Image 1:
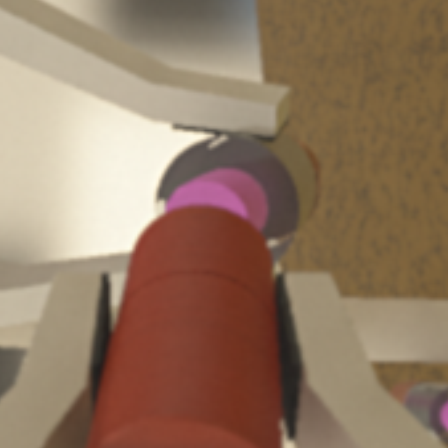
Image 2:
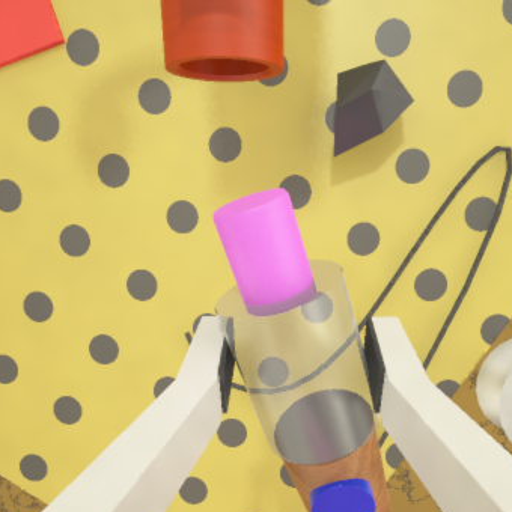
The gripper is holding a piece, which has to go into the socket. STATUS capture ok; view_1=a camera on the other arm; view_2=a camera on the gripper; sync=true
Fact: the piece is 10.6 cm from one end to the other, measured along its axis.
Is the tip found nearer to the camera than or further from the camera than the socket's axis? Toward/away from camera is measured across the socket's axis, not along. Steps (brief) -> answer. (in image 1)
Image 1: tip at (205, 224), socket at (200, 269)
Image 2: tip at (249, 201), socket at (224, 70)
Let g be the gap along the axis, d the offset away from image 1's camera, and s the offset to the right in image 1
s ≈ 0.2 mm
In image 1 it looks 9.3 mm out along the axis: 0.49 g - 0.87 d = 9.3
In image 2 it looks 26.7 mm out along the axis: 0.98 g - 0.03 d + 0.19 s = 26.7
Solving: g = 27.4 mm, d = 4.7 mm
Final answer: Further
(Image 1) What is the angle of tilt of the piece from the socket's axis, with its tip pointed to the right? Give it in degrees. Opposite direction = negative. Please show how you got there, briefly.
Tip at (205, 224)
50 mm back along its center line: (244, 195)
If it were straight, that would be at (212, 137)
The difference has a component of 37.1 px to the right
At about 3.9 px/mm, that's 37.1 / 3.9 = 9.5 mm
Its rear end leans asin(9.5 / 50) = 11° that way, so its tip points to the left
Final answer: -11
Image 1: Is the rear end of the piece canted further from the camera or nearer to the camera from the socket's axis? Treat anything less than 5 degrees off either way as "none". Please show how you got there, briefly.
Tip at (205, 224)
50 mm back along its center line: (244, 195)
If it were straight, that would be at (212, 137)
The difference has a component of 50.8 px further from the camera
At about 3.63 px/mm, that's 50.8 / 3.63 = 14.0 mm
Its rear end leans asin(14.0 / 50) = 16° that way, so its tip points nearer to the camera
Final answer: Further
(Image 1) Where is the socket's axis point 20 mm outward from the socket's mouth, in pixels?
(204, 220)
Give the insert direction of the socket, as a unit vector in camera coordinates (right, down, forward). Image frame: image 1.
[-0.07, 0.53, -0.84]
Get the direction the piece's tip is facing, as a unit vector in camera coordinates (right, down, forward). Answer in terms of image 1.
[-0.24, 0.25, -0.94]
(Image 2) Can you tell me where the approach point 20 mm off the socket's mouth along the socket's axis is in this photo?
(228, 168)
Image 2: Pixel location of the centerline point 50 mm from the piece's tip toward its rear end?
(306, 376)
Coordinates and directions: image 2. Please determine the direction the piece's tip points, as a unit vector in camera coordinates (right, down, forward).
[-0.29, -0.84, -0.46]
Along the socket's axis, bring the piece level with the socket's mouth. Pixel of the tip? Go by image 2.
(246, 70)
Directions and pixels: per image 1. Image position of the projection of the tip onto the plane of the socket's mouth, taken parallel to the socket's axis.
(200, 291)
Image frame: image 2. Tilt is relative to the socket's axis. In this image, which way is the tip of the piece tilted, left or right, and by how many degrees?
Left, 18 degrees
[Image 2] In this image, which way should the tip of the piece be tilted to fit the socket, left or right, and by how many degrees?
Right, 18 degrees
